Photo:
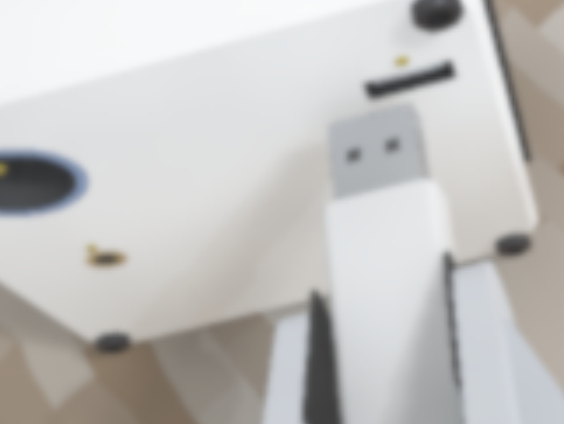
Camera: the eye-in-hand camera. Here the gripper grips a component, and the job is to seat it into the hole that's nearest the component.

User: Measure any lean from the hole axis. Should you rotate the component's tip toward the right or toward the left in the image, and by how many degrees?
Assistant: Toward the left, 3°
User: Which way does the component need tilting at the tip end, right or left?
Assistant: Left
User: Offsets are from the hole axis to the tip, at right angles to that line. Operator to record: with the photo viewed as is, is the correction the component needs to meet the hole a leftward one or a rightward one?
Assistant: Rightward
